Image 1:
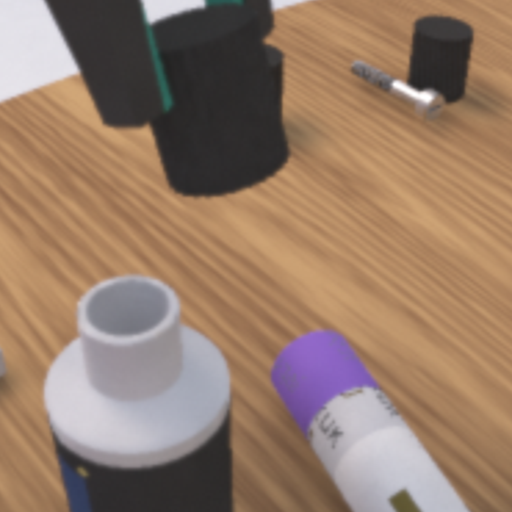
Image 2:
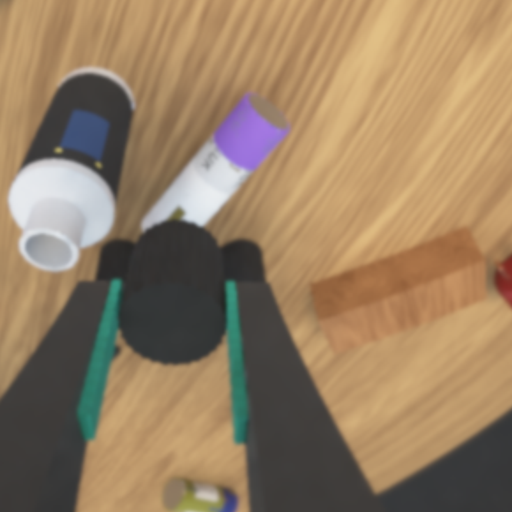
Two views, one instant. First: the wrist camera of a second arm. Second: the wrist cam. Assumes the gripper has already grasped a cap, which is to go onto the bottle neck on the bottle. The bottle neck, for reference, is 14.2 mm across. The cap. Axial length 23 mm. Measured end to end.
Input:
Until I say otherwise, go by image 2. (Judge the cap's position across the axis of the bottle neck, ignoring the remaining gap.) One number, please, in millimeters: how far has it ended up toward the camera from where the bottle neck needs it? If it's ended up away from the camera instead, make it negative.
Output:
+10 mm

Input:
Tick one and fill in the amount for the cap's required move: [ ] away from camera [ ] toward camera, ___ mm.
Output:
Away from camera, 10 mm

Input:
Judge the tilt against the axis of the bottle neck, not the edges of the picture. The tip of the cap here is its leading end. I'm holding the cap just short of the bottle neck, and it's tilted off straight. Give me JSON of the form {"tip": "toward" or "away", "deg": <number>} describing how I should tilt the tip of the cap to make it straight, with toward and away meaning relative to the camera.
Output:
{"tip": "toward", "deg": 15}

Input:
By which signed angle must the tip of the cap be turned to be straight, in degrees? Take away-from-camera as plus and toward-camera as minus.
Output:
-15°

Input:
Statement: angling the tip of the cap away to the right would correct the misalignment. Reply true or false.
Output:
false

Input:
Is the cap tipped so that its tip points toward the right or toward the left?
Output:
Its tip points toward the right.
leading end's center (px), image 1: [228, 166]
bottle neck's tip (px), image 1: [127, 307]
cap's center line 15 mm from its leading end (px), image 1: [204, 78]
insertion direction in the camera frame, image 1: [-0.06, 0.63, 0.78]
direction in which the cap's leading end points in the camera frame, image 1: [0.18, 0.70, 0.69]
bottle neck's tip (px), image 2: [48, 251]
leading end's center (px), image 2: [177, 258]
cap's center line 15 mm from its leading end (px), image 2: [174, 299]
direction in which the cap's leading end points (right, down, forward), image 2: [0.00, -0.31, 0.95]
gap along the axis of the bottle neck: 5 mm
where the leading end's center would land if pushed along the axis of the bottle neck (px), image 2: [177, 243]
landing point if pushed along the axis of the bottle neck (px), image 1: [228, 191]
